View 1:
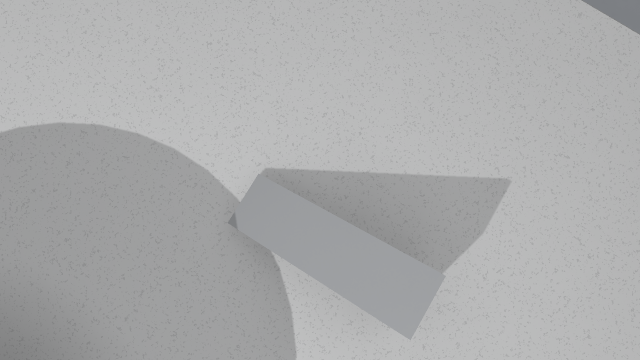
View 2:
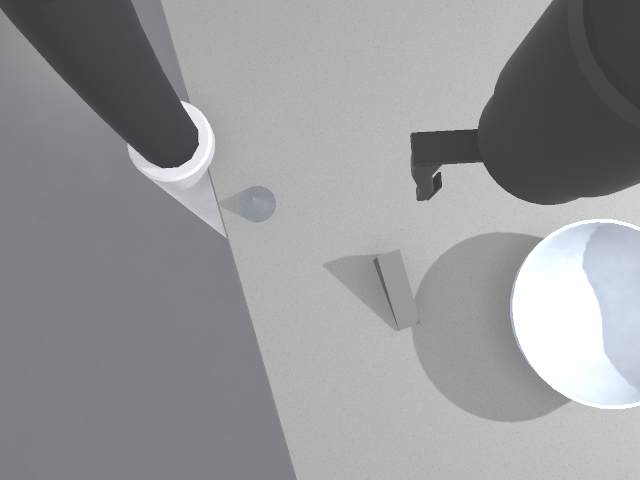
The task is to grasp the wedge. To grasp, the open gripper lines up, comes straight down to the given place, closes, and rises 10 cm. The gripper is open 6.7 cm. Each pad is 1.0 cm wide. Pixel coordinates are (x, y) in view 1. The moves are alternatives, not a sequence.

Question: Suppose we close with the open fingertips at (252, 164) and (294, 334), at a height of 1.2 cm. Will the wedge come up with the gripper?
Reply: No.

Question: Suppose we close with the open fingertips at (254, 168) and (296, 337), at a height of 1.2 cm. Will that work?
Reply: No.

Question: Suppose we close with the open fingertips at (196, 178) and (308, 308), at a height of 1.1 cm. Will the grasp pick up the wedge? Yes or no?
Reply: No

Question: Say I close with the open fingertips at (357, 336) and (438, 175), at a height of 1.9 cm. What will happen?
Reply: It's held firmly, and lifts cleanly.

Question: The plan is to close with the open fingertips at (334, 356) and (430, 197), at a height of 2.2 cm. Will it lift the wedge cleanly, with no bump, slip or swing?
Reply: Yes
